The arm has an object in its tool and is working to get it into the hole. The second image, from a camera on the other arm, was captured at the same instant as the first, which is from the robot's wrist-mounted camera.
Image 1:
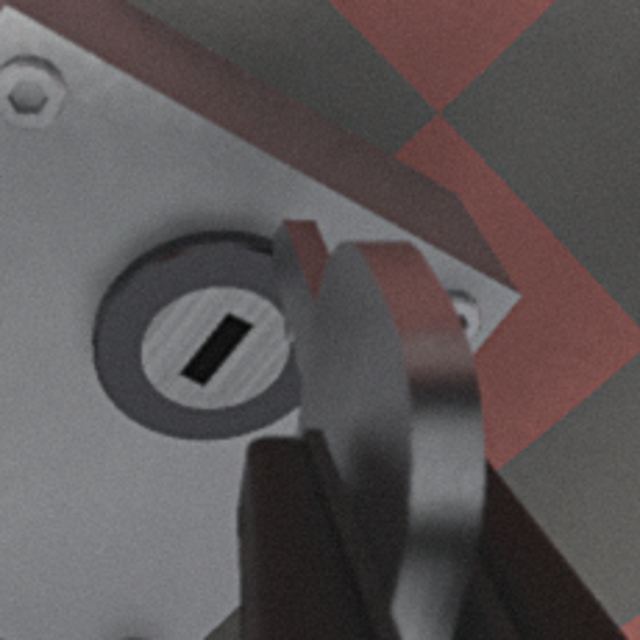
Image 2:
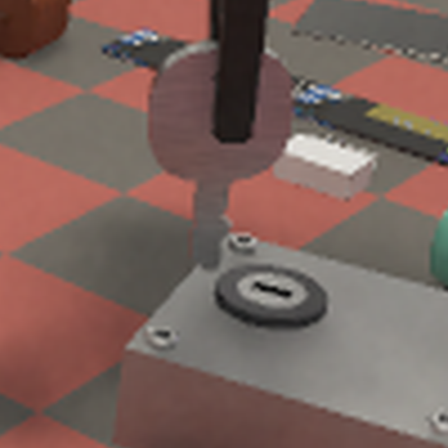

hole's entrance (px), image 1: (215, 350)
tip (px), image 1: (288, 246)
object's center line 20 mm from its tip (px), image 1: (330, 363)
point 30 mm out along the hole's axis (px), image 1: (257, 579)
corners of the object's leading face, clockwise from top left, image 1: (274, 234), (305, 234), (302, 259), (271, 258)
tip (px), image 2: (209, 267)
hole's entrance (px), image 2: (272, 290)
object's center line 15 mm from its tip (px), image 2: (213, 202)
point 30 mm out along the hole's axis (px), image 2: (296, 154)
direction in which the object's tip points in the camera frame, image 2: [0.03, 0.83, 0.56]
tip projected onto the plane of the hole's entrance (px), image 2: (208, 276)
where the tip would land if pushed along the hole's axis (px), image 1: (284, 235)
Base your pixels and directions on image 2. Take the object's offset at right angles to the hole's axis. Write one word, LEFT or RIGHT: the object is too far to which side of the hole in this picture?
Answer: LEFT
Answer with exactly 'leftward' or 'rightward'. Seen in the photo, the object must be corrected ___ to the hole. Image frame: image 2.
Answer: rightward
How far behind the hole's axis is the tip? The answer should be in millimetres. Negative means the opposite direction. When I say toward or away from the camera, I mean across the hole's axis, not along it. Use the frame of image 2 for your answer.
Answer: 1.9
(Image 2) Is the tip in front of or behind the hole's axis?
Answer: behind
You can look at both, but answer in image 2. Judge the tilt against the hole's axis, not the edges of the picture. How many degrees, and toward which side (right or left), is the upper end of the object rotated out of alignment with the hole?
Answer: 4° to the left
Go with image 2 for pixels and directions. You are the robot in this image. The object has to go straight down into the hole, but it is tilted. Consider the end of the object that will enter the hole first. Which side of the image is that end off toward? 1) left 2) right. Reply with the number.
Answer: 2
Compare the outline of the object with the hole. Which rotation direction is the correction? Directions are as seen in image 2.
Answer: Clockwise
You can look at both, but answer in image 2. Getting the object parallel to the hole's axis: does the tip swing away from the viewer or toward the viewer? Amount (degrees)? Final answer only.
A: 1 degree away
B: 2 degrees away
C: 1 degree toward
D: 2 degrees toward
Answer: D
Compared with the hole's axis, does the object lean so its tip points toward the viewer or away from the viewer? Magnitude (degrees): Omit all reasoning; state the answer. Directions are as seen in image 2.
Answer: away, 2 degrees
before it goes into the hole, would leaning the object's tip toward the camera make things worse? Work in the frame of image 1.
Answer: no
